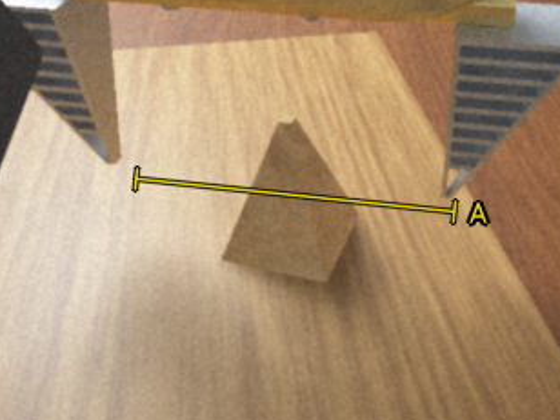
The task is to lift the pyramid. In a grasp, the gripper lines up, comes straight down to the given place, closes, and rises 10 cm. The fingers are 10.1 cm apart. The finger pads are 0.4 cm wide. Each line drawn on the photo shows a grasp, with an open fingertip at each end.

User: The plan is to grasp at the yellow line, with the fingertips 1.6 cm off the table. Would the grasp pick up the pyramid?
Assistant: Yes
